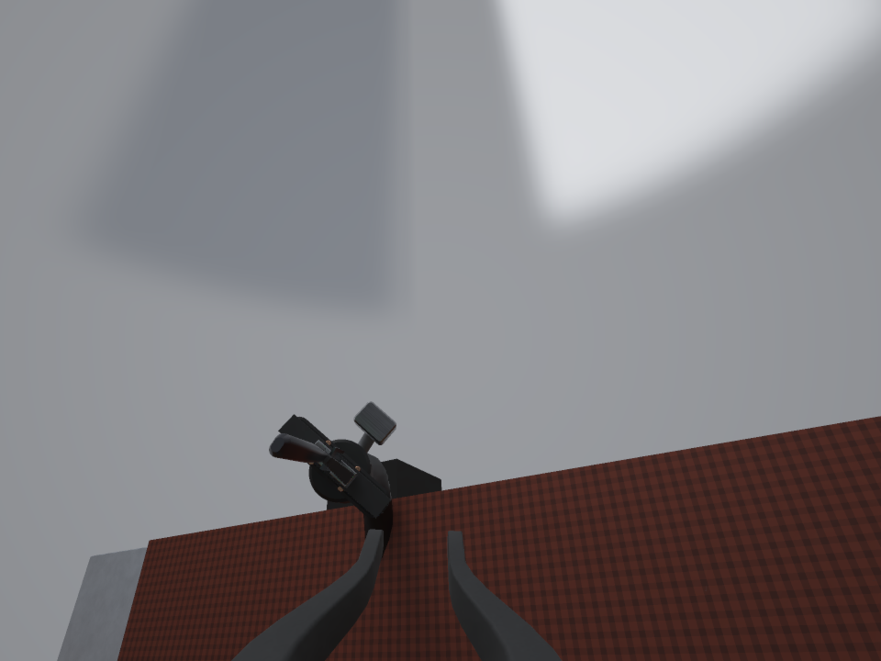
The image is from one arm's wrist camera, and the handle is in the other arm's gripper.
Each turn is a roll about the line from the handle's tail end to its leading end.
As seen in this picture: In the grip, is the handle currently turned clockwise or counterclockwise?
counterclockwise
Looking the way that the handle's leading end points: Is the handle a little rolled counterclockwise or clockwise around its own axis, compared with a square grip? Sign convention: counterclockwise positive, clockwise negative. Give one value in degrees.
-8
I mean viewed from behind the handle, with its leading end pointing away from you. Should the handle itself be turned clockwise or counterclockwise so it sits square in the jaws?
counterclockwise
